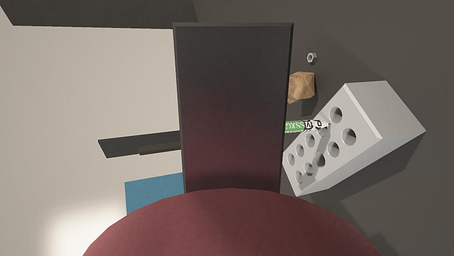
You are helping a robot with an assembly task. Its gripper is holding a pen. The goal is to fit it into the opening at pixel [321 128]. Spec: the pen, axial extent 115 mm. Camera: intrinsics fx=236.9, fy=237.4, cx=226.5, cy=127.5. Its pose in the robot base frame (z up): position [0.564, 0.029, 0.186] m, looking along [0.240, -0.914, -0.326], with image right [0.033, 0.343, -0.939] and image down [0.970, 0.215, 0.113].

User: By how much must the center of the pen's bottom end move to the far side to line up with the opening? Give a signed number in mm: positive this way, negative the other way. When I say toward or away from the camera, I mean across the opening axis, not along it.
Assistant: 11
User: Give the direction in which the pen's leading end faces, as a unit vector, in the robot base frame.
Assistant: [0.06, -0.03, -1.00]
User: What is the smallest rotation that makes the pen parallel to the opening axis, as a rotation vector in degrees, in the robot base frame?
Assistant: [2, 4, 0]
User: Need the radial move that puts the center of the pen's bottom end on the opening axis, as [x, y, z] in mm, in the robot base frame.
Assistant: [6.3, -9.9, 0.0]
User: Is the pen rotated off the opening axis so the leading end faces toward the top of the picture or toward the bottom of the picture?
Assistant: down
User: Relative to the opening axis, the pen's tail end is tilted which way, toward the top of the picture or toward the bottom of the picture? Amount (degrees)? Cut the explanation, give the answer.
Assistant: up, 3°
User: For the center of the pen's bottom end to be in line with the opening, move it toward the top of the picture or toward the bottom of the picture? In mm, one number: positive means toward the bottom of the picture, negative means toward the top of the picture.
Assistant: 3
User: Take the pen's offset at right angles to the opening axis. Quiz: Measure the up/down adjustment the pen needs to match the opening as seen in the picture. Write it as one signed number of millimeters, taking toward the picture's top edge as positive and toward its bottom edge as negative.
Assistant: -3 mm
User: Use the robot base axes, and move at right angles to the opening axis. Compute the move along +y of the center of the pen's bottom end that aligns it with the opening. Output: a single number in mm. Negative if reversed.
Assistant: -10
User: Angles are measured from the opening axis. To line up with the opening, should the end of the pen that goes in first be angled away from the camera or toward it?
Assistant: toward
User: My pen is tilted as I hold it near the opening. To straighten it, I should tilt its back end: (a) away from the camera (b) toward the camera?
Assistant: a
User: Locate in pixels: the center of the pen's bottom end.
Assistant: (330, 124)
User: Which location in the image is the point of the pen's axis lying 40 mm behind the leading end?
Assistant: (289, 126)
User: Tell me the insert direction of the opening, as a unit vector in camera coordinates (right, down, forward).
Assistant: [0.94, -0.11, 0.33]
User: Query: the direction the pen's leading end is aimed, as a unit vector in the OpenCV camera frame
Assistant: [0.93, -0.06, 0.37]
